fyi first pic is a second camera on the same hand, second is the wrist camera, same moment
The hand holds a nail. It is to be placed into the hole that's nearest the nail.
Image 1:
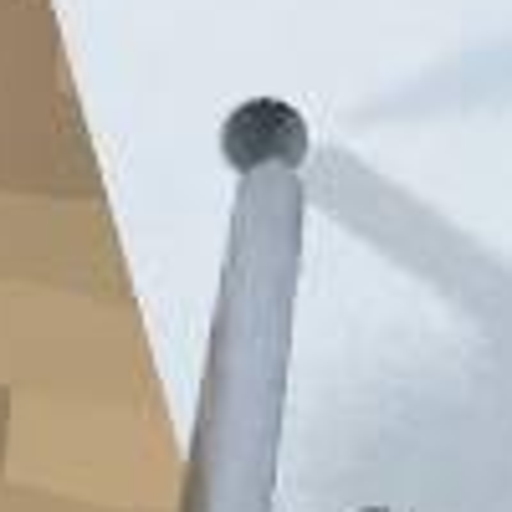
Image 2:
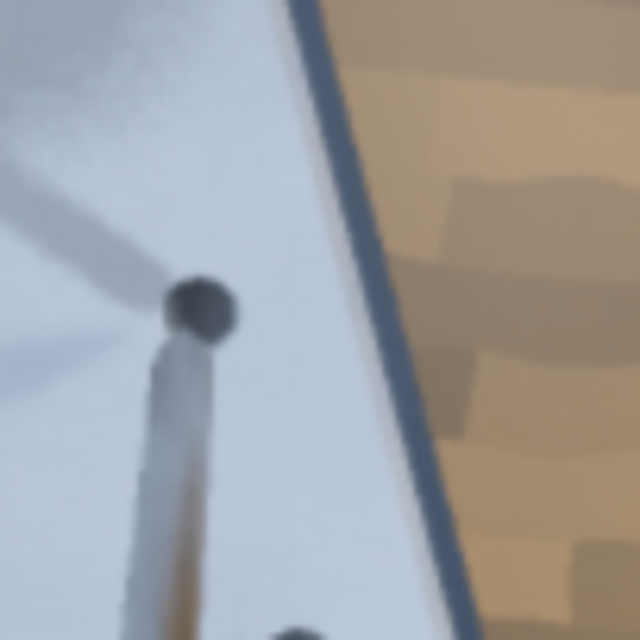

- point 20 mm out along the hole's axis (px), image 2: [191, 445]
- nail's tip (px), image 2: [186, 331]
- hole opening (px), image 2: [198, 314]
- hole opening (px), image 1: [265, 141]
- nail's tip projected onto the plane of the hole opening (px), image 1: [278, 141]
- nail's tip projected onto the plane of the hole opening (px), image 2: [187, 314]
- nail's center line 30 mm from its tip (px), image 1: [240, 403]
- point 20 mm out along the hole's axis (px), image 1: [240, 285]
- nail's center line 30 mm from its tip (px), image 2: [167, 553]
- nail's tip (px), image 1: [275, 160]
